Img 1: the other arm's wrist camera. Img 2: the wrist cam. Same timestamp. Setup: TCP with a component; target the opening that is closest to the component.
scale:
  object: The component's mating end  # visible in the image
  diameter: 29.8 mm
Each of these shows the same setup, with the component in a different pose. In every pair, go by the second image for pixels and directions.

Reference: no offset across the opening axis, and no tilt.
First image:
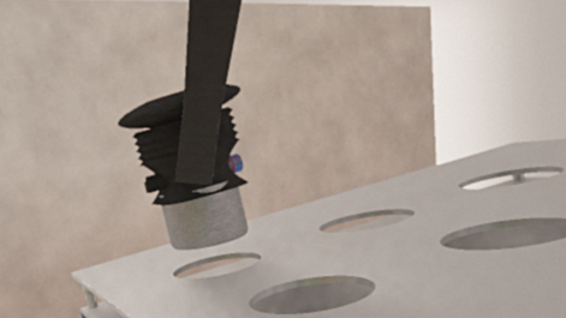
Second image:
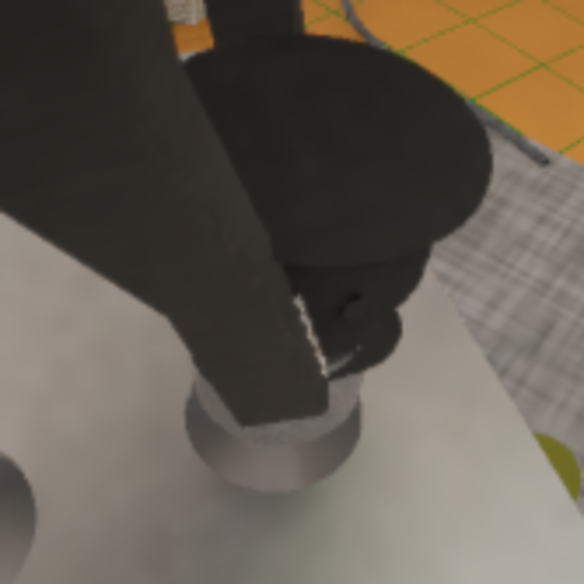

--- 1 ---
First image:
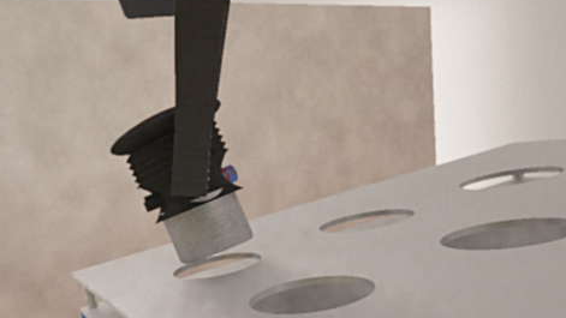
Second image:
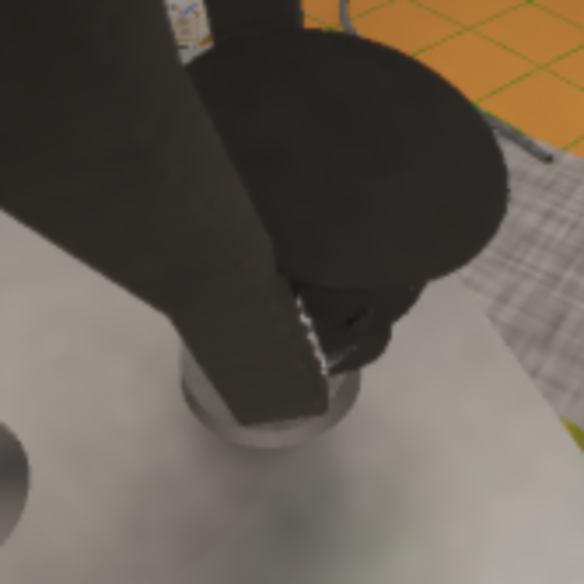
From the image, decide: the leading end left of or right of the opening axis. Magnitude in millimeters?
left, 1.8 mm
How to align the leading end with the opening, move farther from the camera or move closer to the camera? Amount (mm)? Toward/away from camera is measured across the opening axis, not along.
farther, 2.0 mm

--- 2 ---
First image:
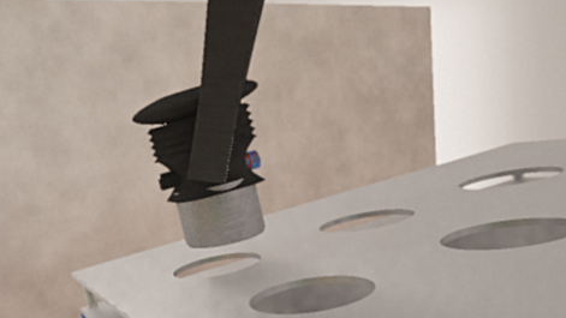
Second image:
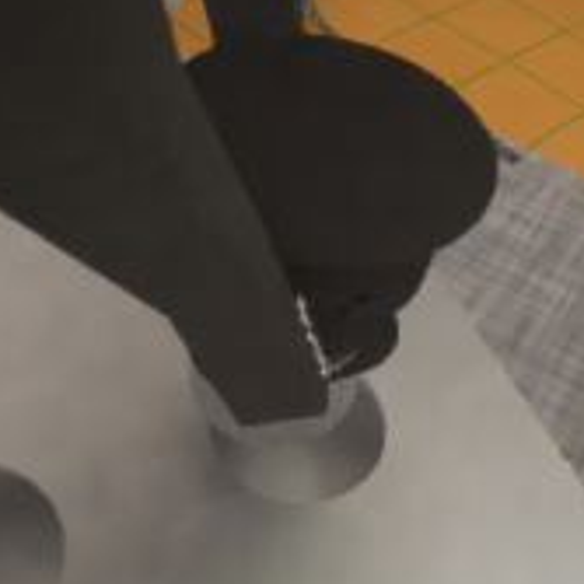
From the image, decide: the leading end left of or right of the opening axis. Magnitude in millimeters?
left, 6.3 mm
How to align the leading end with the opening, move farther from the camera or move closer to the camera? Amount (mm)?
closer, 1.2 mm
